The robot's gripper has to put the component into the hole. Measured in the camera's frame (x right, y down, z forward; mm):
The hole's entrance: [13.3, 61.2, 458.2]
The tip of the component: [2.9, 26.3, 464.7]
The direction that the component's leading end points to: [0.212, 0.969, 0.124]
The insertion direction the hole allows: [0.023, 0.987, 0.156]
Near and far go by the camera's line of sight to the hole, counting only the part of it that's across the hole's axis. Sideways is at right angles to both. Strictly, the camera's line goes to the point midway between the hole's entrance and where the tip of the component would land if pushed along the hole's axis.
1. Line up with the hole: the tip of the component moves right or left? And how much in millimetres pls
Right, 9.7 mm
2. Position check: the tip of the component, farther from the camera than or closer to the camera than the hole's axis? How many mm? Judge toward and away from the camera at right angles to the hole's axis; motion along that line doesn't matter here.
Farther, 11.8 mm
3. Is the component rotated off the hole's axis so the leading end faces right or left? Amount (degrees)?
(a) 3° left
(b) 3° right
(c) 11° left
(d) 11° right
d
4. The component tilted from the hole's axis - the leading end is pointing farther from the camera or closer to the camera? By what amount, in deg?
Closer, 2°
